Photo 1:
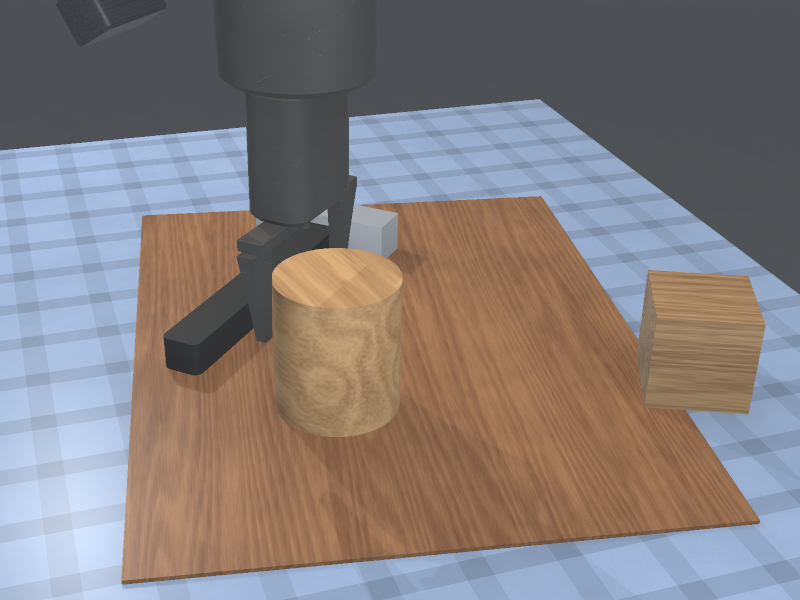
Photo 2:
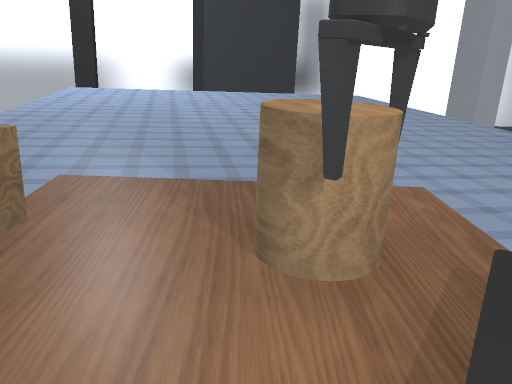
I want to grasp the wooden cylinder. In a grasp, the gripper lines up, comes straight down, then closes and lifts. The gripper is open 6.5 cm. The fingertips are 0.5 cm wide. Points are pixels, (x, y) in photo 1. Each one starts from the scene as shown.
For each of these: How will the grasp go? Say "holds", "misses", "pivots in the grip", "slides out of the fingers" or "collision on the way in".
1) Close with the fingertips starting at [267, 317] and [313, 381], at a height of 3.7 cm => slides out of the fingers
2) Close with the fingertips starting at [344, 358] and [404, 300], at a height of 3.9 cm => collision on the way in
